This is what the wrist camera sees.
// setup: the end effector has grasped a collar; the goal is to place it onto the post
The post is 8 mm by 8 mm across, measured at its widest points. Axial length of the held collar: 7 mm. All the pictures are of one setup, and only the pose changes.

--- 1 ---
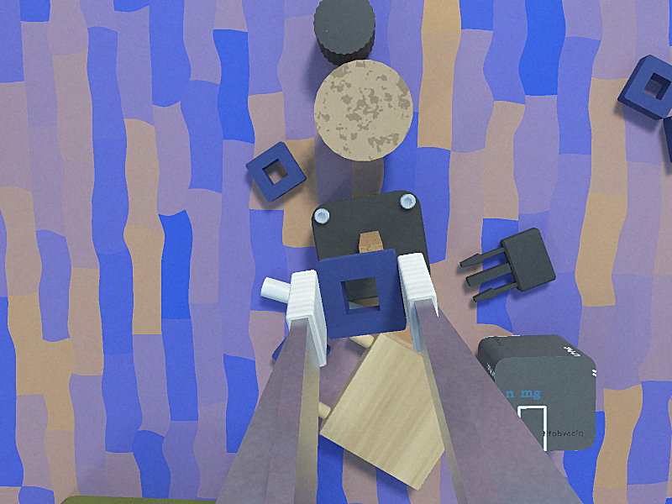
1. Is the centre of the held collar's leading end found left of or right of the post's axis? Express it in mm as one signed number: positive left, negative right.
+2.9
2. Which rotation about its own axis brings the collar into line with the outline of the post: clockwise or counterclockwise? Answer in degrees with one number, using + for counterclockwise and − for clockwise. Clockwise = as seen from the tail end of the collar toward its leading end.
0
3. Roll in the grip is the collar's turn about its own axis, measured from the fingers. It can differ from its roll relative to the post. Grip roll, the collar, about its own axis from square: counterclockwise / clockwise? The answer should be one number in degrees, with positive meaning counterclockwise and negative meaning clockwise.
0
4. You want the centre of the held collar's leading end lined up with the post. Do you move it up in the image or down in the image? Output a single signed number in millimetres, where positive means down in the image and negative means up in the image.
-5.9
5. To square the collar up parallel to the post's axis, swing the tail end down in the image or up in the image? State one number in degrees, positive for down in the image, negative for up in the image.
0
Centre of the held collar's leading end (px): [363, 291]
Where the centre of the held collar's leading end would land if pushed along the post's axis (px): [363, 274]

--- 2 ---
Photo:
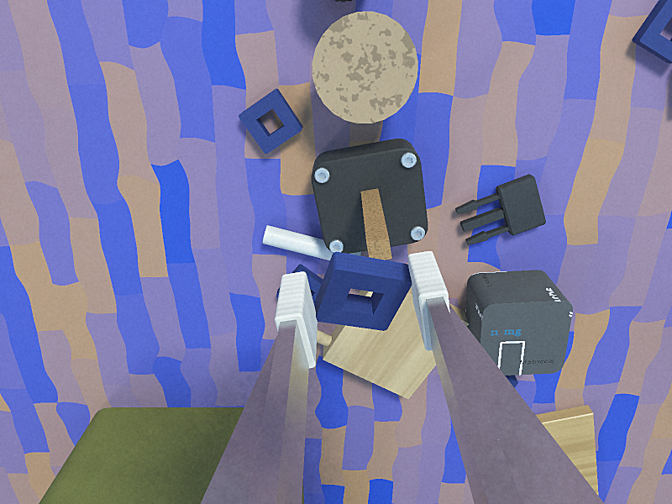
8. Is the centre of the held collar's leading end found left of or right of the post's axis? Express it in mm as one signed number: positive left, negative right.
+7.1
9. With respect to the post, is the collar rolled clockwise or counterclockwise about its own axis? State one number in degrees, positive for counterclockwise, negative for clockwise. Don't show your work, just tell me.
-26
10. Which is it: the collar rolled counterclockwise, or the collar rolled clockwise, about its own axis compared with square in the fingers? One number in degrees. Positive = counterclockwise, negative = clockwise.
-25
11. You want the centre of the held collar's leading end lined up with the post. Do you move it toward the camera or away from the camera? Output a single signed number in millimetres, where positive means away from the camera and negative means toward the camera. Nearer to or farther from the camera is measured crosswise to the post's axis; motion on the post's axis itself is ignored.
+7.5
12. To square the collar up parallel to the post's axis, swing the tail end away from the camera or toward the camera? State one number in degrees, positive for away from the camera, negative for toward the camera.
-19
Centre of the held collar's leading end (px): [360, 283]
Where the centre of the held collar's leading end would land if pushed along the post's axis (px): [356, 233]
